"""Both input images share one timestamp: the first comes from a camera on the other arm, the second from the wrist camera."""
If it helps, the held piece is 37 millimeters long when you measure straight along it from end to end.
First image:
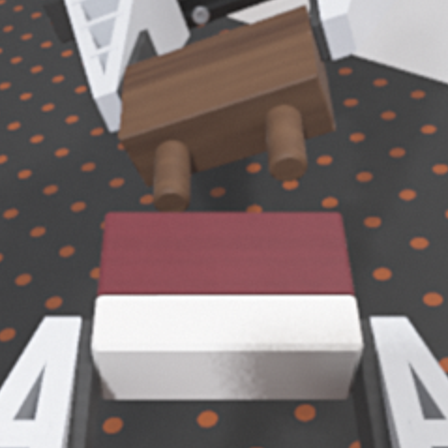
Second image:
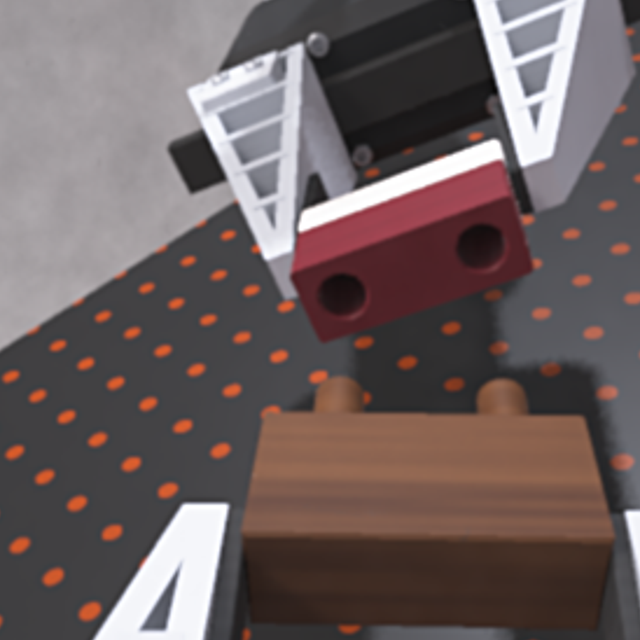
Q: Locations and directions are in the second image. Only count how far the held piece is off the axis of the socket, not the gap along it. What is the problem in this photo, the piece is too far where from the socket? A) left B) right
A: B

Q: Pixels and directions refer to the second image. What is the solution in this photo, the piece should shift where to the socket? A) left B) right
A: A

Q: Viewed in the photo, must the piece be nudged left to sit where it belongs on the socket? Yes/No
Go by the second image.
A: Yes

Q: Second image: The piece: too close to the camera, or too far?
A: Too far

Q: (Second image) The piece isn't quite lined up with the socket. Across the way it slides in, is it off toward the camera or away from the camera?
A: away

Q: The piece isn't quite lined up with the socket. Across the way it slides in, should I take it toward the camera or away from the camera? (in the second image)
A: toward

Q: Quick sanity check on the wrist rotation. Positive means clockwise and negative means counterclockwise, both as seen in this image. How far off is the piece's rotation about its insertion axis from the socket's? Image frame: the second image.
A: 21°

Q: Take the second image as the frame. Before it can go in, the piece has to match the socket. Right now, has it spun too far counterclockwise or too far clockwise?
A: clockwise

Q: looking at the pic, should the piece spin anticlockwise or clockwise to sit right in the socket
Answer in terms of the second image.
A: anticlockwise
